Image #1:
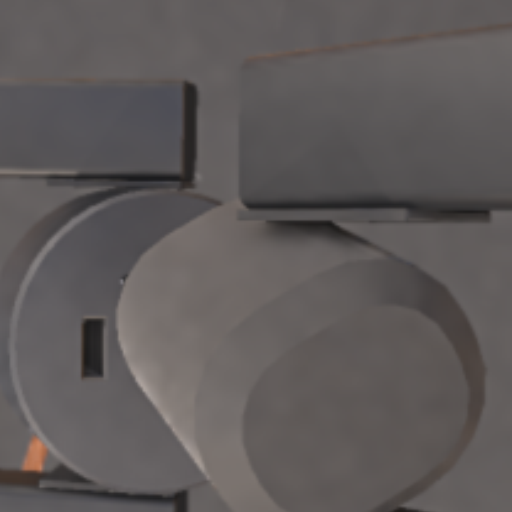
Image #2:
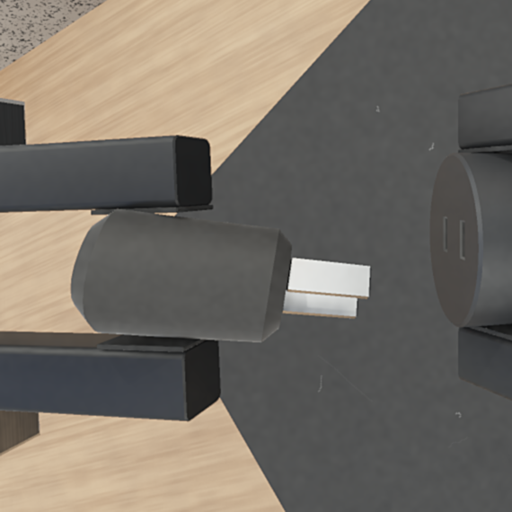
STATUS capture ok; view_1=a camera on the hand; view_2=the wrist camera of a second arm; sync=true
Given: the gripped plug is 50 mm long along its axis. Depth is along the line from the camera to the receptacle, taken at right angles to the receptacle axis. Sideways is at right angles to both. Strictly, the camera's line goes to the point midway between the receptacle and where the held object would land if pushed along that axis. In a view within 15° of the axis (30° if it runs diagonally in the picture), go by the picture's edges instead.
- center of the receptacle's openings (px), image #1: (143, 347)
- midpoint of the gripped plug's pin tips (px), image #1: (187, 268)
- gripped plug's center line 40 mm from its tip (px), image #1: (312, 376)
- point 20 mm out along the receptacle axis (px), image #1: (191, 370)
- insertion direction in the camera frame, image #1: [-0.27, -0.03, 0.96]
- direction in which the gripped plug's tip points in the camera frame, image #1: [-0.23, -0.18, 0.96]
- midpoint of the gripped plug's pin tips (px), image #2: (363, 293)
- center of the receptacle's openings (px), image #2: (453, 236)
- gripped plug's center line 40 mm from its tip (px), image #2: (152, 274)
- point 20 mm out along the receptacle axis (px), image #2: (362, 239)
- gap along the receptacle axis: 19.9 mm
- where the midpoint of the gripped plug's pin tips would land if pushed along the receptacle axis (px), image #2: (454, 288)
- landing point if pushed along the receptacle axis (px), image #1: (140, 257)
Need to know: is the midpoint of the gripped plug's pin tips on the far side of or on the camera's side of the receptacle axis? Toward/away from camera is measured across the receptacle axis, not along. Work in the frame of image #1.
camera's side
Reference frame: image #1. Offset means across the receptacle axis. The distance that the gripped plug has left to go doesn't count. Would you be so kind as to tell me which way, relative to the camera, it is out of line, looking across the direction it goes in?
Toward the camera
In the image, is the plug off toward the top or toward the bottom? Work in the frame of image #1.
Top
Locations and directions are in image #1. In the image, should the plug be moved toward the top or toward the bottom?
Bottom
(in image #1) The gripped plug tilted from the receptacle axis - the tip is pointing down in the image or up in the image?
up
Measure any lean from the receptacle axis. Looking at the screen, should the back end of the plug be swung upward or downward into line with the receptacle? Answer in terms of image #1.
upward
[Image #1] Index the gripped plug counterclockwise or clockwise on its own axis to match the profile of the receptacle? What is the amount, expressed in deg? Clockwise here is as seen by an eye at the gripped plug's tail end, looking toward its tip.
clockwise, 32°
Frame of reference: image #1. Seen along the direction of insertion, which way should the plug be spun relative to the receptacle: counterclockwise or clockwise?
It should be spun clockwise.
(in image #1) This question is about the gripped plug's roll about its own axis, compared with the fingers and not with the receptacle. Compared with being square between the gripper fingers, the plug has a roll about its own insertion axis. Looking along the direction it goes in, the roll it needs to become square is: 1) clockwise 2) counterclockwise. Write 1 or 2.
1
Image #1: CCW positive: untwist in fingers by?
-31°
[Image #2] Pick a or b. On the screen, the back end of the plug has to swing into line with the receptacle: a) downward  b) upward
a
